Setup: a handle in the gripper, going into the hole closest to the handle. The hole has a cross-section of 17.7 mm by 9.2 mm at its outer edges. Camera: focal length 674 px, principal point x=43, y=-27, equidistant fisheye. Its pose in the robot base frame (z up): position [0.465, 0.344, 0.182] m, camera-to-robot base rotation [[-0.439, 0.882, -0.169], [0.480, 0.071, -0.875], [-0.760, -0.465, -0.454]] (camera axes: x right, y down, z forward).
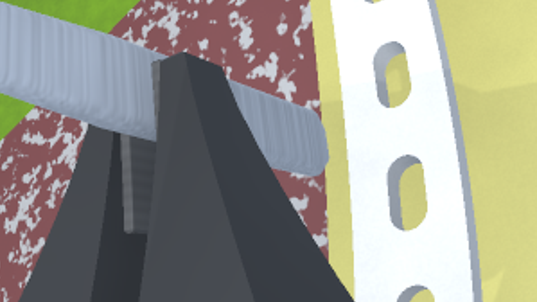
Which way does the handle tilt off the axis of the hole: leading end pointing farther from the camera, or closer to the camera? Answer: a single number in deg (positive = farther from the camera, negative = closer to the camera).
6

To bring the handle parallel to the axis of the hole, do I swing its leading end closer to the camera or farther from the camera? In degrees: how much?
closer, 6°

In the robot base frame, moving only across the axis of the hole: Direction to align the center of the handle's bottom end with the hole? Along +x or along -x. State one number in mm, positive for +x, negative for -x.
0.3
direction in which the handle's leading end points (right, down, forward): [0.77, 0.33, 0.54]

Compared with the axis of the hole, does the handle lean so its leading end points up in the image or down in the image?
up

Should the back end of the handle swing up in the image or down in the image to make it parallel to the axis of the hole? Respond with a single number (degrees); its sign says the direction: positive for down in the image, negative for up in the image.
-7

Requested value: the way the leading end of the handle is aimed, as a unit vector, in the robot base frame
[-0.14, -0.08, -0.99]

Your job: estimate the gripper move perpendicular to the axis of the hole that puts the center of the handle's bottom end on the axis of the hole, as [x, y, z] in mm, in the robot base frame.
[0.3, 7.1, 0.0]

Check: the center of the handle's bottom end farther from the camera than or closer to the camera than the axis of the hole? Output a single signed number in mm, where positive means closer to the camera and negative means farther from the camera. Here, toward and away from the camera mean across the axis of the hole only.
-7.0

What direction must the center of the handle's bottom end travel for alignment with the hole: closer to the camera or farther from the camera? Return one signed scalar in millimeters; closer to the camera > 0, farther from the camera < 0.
7.0
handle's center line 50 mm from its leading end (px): x=151, y=95

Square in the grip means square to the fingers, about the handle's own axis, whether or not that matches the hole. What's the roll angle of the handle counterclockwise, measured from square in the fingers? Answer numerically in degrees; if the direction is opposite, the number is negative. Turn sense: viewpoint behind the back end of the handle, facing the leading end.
0
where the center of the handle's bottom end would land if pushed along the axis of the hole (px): x=381, y=182

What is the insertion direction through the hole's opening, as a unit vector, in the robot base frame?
[0.00, 0.00, -1.00]
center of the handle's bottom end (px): x=321, y=145
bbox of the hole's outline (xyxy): [386, 155, 427, 230]
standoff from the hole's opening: 29.5 mm
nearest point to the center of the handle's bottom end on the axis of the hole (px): x=349, y=156
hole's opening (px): x=406, y=192
